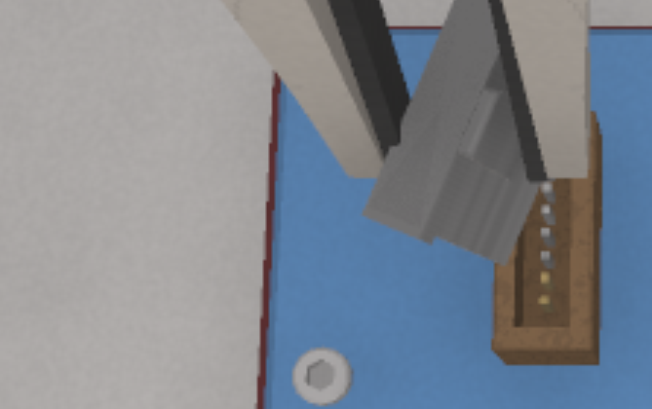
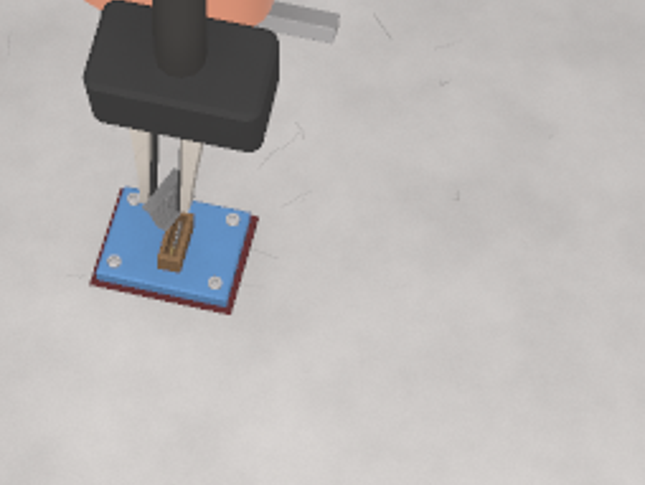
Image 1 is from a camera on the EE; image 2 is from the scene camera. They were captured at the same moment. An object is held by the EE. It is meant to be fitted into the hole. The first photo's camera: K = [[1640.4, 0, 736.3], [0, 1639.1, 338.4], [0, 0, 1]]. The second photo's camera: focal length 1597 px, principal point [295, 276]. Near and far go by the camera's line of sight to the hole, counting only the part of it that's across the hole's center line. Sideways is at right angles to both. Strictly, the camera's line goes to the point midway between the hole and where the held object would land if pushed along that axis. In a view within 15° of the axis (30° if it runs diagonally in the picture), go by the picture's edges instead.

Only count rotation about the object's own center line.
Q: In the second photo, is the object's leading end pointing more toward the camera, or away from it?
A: away
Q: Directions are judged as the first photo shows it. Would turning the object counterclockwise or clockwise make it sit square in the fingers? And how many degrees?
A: counterclockwise, 24°
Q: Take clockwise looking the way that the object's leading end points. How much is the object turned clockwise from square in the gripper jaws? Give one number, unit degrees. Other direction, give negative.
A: +24
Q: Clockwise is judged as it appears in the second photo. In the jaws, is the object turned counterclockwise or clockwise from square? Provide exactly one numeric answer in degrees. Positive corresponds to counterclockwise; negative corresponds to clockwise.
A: -24
